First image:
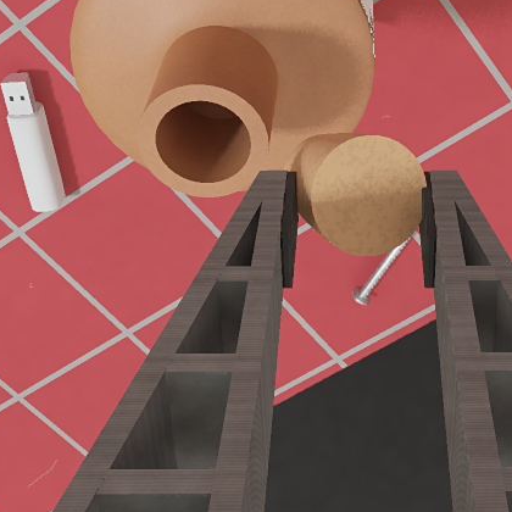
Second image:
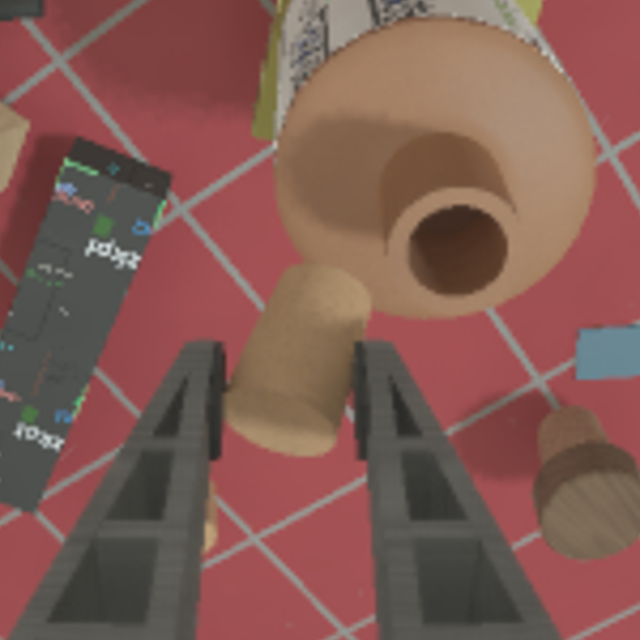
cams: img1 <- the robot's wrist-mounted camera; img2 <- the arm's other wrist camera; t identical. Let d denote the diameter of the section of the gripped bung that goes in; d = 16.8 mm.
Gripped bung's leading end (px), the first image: (325, 177)
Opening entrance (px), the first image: (203, 142)
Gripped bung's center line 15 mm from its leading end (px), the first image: (351, 188)
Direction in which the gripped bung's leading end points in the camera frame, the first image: [-0.32, -0.09, 0.94]
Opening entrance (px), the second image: (457, 251)
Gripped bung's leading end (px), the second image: (325, 293)
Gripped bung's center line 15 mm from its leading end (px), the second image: (296, 371)
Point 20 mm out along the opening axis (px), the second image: (473, 310)
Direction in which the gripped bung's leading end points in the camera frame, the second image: [0.30, -0.79, 0.53]
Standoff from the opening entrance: 13.1 mm
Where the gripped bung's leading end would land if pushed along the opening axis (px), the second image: (324, 255)
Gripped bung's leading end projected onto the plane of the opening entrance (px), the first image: (327, 138)
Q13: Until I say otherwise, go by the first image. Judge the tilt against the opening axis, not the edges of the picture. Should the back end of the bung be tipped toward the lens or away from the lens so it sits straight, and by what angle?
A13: Away from the lens, 28°
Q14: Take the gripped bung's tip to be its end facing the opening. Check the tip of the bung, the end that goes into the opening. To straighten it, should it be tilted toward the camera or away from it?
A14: Toward the camera
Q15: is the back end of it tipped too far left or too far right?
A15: right
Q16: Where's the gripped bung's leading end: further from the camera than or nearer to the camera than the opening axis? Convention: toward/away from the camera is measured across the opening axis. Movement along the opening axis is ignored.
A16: Nearer
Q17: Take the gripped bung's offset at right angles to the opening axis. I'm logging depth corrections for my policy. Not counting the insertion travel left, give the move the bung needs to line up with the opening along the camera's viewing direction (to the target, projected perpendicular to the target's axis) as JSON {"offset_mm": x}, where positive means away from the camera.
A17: {"offset_mm": 4.8}
